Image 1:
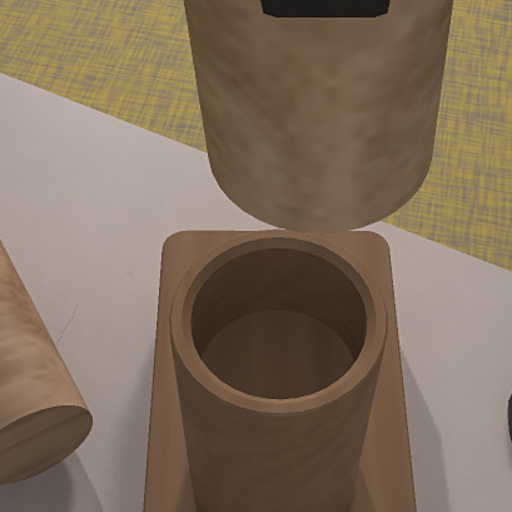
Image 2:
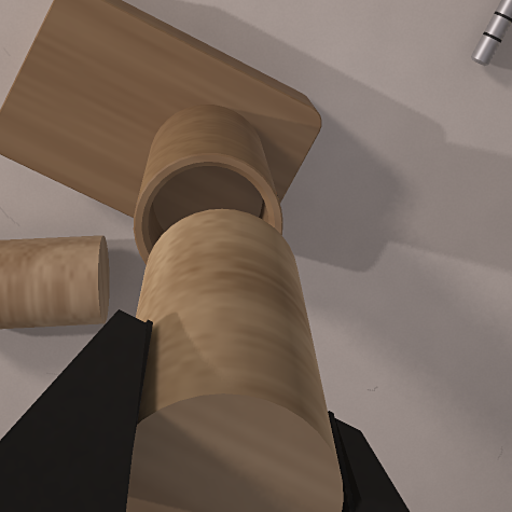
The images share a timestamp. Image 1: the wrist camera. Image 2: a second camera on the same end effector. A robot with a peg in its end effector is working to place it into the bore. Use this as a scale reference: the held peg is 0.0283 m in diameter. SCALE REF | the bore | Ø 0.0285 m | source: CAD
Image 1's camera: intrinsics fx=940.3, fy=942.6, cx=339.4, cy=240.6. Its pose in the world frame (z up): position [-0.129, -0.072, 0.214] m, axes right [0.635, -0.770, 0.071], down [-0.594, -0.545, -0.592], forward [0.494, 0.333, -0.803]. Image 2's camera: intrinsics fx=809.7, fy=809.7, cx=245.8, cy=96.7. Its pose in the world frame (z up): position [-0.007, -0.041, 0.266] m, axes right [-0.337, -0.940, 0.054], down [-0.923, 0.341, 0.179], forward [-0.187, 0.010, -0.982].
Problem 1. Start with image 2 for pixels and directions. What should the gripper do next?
Tilt the peg's rear end 3° toward the camera, pivoting on its tip. Move the peg 2.2 mm left and 3.7 mm away from the camera. Then push it straight in.
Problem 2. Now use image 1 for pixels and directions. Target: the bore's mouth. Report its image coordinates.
(279, 315)
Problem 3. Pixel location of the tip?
(320, 143)
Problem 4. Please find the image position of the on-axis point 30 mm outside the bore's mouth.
(284, 197)
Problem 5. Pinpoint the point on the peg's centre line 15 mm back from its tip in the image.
(319, 53)
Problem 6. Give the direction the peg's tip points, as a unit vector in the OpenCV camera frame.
[-0.01, 0.59, 0.81]
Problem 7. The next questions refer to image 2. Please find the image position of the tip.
(221, 281)
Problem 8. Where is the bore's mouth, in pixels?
(208, 226)
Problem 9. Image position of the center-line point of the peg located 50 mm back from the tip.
(222, 465)
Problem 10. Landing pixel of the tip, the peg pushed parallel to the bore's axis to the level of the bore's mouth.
(217, 210)
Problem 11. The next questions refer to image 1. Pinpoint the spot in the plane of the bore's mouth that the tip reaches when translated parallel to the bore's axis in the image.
(306, 315)
